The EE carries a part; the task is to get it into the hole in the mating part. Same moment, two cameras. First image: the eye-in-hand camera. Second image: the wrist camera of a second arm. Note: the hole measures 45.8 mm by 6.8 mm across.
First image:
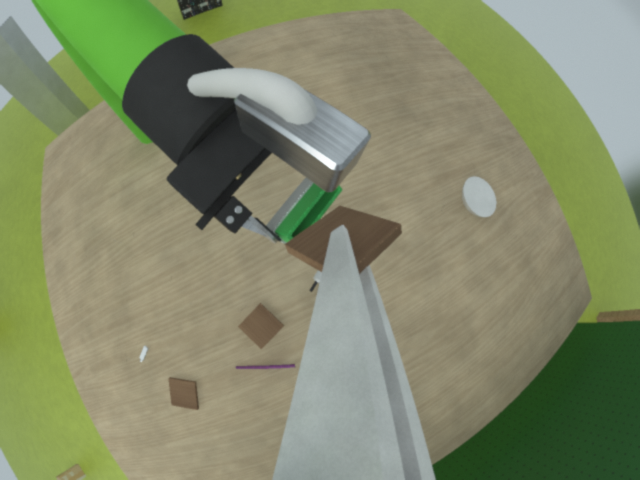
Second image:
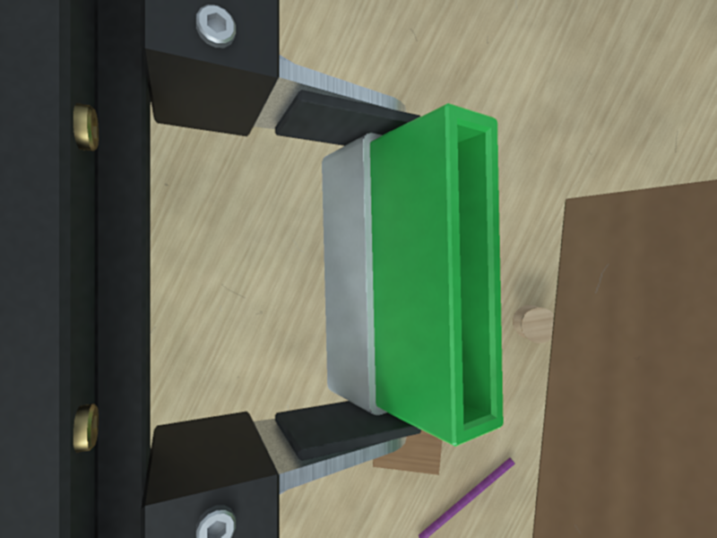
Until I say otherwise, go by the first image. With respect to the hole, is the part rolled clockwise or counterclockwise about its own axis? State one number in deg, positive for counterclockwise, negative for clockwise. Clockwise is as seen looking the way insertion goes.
-21
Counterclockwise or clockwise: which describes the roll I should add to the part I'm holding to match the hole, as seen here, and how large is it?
Counterclockwise, 21°.
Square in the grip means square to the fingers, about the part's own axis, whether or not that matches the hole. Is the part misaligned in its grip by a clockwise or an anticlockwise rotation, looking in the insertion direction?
Clockwise
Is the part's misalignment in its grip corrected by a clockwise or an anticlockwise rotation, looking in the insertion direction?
Anticlockwise
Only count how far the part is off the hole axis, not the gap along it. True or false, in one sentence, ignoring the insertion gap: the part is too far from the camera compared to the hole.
False, it is not too far from the camera.
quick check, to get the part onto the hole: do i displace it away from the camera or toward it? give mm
away from the camera, 6 mm
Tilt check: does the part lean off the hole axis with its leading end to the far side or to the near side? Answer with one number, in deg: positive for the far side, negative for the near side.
-11
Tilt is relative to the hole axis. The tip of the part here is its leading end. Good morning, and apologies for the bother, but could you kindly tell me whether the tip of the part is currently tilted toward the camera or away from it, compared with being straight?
Toward
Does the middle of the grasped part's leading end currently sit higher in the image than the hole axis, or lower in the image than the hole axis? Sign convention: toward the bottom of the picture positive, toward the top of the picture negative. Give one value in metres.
+0.010
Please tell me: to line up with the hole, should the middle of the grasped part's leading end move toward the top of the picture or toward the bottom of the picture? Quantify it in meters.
Up, 0.010 m
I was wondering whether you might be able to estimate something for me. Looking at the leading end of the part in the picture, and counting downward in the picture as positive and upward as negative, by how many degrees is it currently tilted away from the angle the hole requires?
-6°
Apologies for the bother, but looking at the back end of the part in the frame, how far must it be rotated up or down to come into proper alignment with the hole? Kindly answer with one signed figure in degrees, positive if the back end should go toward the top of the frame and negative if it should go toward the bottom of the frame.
+6°
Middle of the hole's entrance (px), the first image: (316, 211)
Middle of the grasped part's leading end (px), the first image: (315, 227)
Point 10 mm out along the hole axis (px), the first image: (324, 212)
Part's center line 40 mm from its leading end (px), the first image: (366, 248)
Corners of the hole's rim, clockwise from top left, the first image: (333, 182), (338, 189), (298, 241), (291, 235)
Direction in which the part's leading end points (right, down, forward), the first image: [-0.65, -0.29, 0.70]
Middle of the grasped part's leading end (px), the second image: (556, 368)
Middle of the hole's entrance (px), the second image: (477, 274)
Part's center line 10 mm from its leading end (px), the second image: (655, 383)
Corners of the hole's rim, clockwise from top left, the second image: (460, 123), (488, 131), (494, 415), (466, 426)
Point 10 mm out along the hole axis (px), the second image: (539, 275)
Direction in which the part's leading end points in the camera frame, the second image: [-0.72, 0.01, 0.69]
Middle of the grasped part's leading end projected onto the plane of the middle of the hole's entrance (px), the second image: (478, 351)
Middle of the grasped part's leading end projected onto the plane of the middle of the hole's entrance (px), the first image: (305, 225)
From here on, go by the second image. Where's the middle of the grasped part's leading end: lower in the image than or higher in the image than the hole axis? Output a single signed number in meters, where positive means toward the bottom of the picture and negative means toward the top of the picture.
+0.012
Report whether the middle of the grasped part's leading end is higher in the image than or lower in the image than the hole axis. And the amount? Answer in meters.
Lower, 0.012 m
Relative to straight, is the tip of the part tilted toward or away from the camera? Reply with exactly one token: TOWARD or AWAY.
TOWARD
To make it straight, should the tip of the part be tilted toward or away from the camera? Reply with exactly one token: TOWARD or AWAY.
AWAY
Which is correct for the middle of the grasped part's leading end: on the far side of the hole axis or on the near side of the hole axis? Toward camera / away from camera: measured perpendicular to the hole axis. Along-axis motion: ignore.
Far side
